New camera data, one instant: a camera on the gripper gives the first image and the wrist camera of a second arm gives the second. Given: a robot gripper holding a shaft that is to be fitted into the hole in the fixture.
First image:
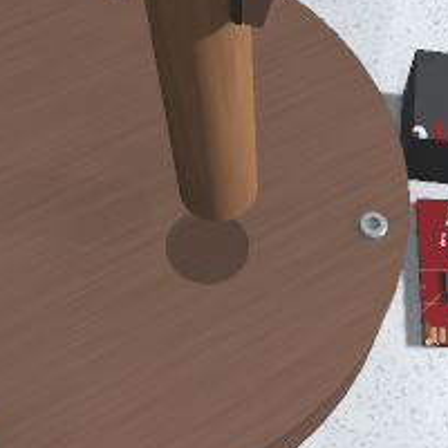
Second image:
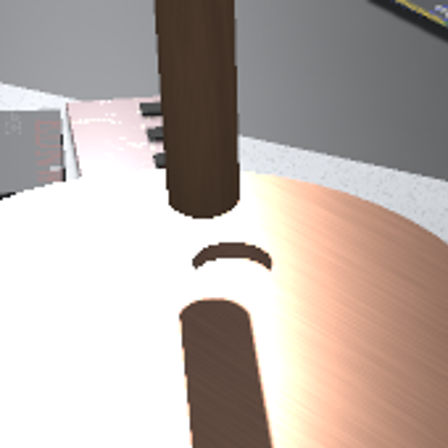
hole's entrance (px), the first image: [207, 246]
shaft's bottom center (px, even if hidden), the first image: [218, 189]
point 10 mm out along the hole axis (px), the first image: [206, 223]
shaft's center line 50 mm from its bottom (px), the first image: [198, 2]
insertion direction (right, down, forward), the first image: [-0.11, 0.39, 0.91]
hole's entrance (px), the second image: [232, 262]
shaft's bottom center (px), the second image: [203, 200]
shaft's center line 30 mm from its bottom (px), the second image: [197, 59]
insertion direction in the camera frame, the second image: [-0.02, 0.71, 0.70]
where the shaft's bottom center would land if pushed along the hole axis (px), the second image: [204, 259]
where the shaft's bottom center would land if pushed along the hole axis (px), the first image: [218, 222]

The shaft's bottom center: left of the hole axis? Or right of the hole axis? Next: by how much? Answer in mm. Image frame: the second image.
left, 6 mm

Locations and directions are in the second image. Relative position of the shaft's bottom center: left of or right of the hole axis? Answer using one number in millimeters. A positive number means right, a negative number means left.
-6

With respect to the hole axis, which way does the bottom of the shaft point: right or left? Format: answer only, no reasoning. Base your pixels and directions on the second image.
right

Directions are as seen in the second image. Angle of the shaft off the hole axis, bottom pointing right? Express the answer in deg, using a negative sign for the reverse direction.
2

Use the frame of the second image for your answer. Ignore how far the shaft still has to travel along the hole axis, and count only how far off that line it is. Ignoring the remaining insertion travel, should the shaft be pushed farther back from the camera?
No.

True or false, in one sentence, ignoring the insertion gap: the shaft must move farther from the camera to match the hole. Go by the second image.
False, it must not move farther from the camera.

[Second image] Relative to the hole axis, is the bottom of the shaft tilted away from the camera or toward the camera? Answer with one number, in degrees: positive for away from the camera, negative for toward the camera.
3

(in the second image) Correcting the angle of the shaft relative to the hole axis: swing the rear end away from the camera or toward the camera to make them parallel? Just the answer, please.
away
